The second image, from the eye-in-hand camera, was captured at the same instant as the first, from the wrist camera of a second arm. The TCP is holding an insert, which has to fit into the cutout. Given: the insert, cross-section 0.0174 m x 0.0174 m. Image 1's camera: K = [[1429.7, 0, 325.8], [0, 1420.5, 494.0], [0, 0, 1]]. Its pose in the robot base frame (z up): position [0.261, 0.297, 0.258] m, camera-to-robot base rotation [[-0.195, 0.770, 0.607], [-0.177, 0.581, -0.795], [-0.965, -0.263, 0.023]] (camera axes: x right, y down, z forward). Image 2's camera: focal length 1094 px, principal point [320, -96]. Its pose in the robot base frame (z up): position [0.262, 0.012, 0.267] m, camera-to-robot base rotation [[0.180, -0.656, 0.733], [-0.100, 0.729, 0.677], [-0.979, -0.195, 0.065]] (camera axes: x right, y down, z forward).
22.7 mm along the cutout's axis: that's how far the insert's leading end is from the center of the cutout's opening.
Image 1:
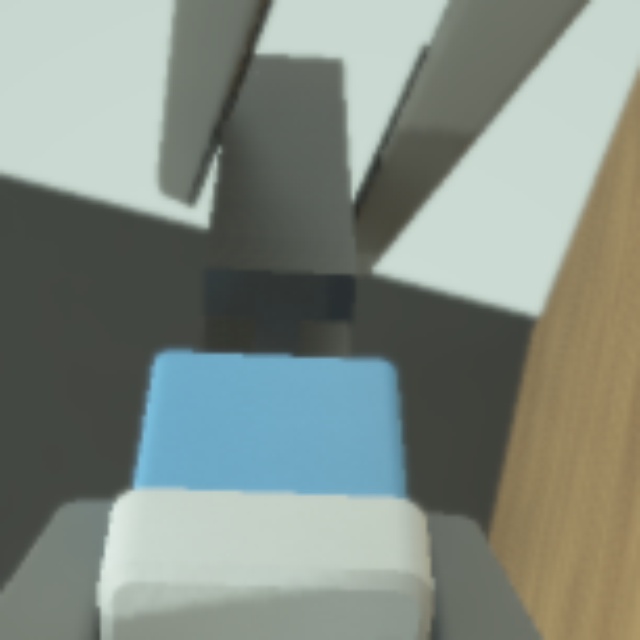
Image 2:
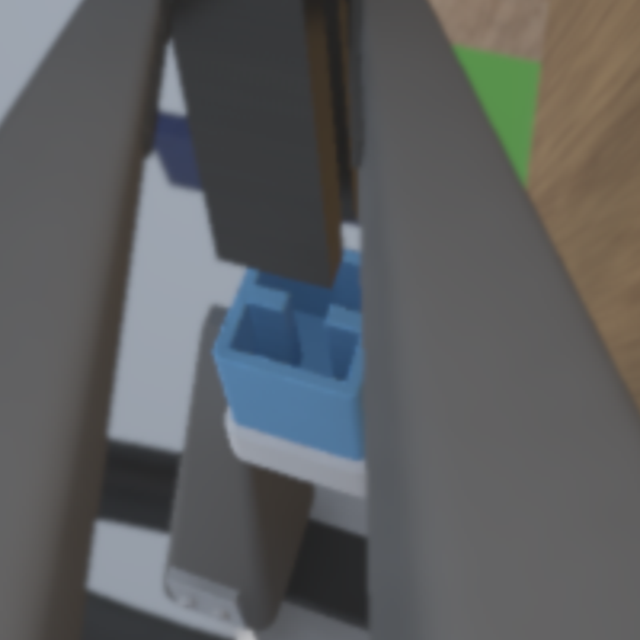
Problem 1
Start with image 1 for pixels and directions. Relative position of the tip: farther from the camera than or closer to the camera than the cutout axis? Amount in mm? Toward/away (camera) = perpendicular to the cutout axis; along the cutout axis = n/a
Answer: 0.5 mm farther
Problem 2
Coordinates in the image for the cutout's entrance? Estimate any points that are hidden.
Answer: [272, 451]
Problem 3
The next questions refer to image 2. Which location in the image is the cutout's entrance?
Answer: [306, 306]
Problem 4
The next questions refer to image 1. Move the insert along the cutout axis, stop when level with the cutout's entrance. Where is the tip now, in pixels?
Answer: [272, 455]
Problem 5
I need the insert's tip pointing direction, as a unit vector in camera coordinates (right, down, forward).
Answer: [0.01, 0.57, -0.82]
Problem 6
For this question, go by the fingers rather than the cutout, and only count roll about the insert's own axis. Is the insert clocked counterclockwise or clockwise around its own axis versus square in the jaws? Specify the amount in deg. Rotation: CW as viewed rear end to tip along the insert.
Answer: 19 degrees clockwise
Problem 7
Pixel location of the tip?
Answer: [276, 339]
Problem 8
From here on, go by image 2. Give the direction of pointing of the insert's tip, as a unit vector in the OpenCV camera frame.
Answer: [0.07, 0.79, 0.61]
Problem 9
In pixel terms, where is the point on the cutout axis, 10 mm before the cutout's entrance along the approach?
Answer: [300, 273]
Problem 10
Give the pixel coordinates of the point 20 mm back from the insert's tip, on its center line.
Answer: [281, 135]
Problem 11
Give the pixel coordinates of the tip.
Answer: [293, 224]
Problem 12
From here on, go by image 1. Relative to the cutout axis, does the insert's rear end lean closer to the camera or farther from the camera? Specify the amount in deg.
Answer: 3 degrees farther
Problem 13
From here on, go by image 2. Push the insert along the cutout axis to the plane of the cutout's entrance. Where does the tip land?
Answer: [307, 304]
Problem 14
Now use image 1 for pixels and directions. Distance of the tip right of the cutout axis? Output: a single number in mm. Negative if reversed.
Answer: 0.0
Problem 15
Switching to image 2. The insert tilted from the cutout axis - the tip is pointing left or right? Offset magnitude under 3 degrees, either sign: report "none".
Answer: none
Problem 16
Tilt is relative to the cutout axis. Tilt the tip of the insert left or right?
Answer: Right
